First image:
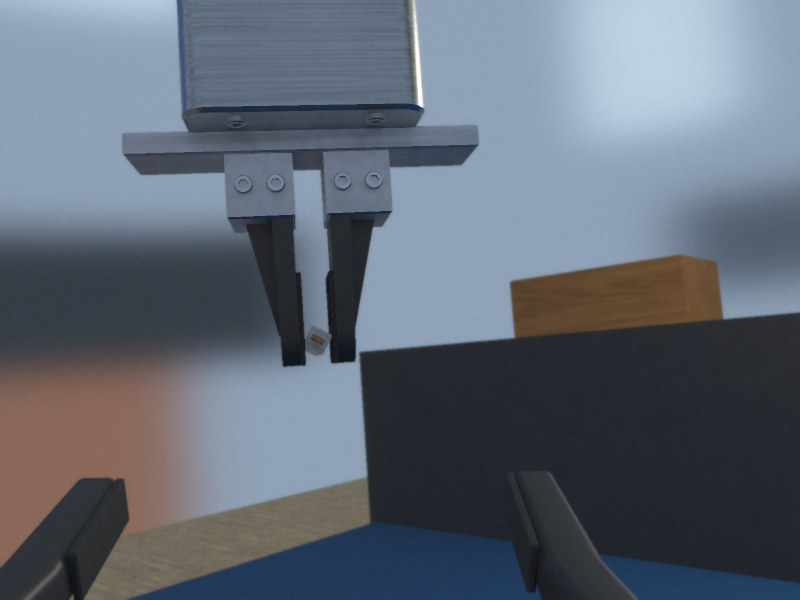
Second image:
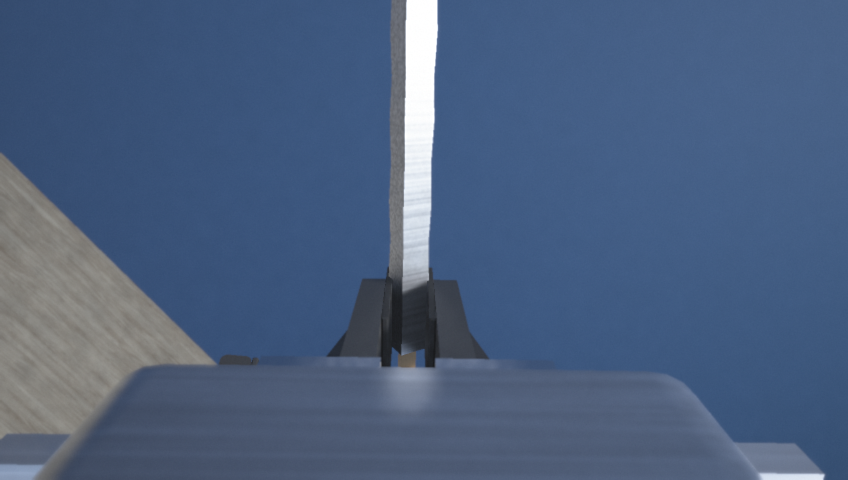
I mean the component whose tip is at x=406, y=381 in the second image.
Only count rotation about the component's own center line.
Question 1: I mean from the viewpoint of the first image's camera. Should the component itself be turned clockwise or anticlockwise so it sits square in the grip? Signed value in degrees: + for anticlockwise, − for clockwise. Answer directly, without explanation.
31
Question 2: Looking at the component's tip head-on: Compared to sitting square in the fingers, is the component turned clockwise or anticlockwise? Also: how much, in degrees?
31 degrees clockwise
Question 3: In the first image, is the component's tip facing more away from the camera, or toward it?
Toward
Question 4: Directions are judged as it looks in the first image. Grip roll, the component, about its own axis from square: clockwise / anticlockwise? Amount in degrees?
31 degrees clockwise
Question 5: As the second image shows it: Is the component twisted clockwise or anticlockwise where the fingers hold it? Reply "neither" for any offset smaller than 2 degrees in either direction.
Anticlockwise
